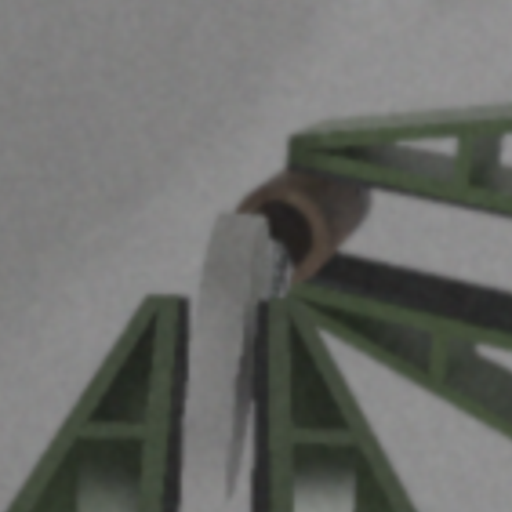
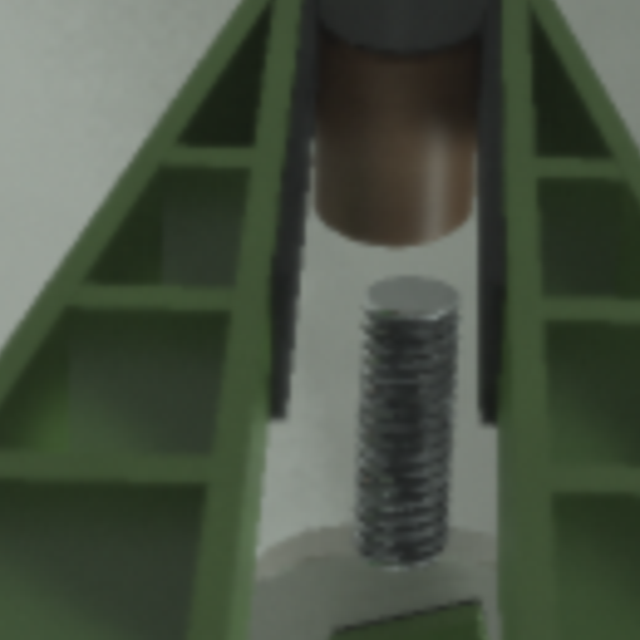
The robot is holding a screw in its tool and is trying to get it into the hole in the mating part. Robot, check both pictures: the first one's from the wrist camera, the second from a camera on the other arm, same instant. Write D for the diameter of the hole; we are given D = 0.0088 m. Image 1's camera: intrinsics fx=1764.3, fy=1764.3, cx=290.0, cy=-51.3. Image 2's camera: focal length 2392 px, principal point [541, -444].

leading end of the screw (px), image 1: [260, 267]
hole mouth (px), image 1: [277, 235]
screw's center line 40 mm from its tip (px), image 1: [213, 388]
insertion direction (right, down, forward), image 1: [0.29, -0.09, 0.95]
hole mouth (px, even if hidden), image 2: [392, 205]
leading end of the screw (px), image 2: [412, 294]
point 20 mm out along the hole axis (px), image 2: [383, 421]
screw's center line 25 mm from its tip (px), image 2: [398, 593]
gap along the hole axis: 7.7 mm
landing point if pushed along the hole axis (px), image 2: [416, 209]
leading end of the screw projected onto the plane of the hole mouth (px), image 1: [279, 250]
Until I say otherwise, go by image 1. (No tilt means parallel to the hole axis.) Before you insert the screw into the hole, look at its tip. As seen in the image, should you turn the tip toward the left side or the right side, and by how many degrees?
The right side, 11 degrees
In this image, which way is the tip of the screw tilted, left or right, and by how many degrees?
Left, 11 degrees
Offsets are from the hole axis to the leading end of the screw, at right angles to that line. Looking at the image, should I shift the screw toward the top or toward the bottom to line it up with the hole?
Shift it toward the top of the image.
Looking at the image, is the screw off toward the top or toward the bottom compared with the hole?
It's off toward the bottom of the image.
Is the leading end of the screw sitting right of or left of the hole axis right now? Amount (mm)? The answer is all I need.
right, 0.3 mm
